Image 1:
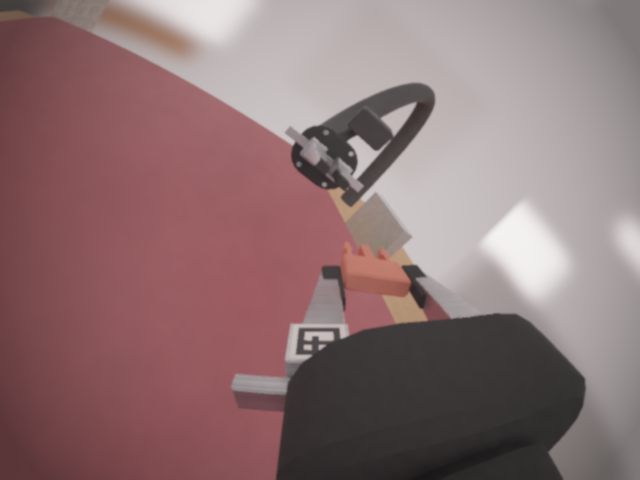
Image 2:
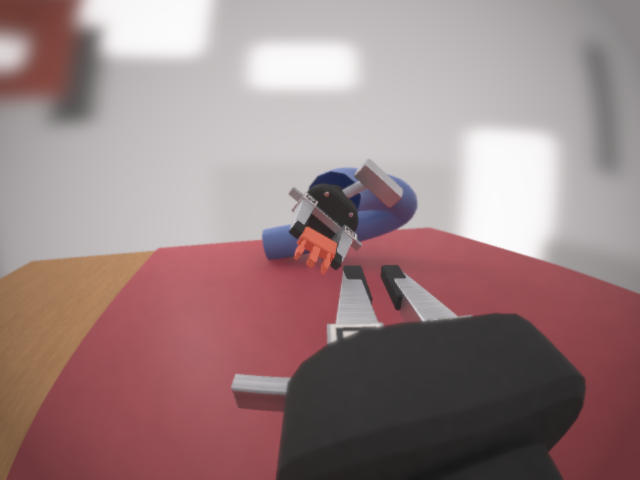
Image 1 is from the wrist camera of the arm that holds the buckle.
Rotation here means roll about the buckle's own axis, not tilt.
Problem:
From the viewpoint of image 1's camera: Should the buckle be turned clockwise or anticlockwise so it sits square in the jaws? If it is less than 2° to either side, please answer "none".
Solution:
anticlockwise
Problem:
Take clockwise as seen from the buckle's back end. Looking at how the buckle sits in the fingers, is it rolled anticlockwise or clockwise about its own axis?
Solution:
clockwise
